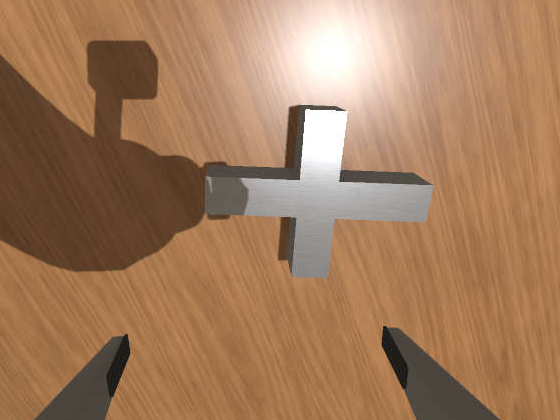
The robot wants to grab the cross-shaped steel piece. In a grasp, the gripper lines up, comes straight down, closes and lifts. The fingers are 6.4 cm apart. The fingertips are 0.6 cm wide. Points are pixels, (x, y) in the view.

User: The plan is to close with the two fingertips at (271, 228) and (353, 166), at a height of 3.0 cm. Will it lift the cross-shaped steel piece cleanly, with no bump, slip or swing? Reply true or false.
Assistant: true
